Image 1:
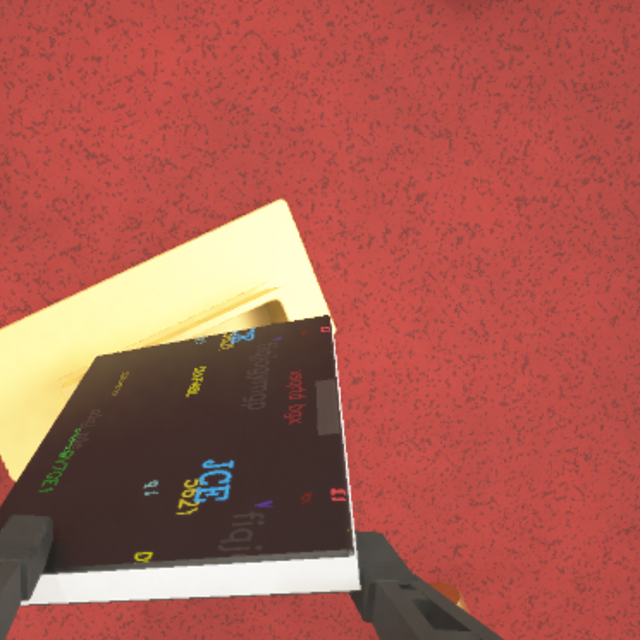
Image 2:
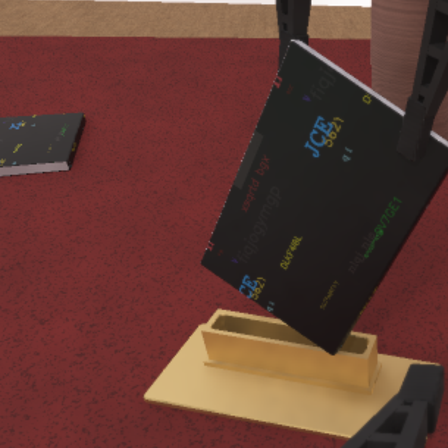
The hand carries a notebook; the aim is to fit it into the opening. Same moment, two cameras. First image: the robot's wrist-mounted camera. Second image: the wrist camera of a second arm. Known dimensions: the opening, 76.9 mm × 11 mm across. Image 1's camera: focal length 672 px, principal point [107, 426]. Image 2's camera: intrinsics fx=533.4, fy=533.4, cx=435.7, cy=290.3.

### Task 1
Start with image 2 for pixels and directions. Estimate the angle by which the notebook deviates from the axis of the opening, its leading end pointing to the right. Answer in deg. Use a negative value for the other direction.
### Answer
-28
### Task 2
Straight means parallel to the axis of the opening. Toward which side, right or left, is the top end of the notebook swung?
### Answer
right
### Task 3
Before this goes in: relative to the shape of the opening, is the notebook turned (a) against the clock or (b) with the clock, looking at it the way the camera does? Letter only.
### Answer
b
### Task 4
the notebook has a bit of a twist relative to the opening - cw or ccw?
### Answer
cw
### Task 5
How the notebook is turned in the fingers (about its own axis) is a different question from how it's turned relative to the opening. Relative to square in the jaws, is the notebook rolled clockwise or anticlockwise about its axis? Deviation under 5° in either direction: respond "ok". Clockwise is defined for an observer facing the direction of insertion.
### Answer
anticlockwise
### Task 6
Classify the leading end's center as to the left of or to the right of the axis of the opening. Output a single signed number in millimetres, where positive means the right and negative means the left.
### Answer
-6.6
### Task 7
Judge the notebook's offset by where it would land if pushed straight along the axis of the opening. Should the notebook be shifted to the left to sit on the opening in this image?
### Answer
No
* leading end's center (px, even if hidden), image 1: [208, 348]
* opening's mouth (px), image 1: [182, 360]
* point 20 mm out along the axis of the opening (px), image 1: [194, 363]
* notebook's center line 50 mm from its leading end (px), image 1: [185, 426]
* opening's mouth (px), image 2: [289, 333]
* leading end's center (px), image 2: [271, 306]
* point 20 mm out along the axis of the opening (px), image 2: [285, 301]
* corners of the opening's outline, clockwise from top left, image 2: [220, 313], [369, 338], [363, 354], [209, 327]
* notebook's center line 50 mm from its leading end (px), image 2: [314, 220]
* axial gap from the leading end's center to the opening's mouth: 16.8 mm
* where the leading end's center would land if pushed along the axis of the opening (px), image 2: [275, 333]
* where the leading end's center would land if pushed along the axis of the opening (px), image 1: [197, 346]
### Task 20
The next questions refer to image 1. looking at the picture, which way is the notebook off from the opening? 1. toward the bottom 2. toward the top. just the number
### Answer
2
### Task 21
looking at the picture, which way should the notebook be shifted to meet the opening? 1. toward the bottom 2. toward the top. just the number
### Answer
1
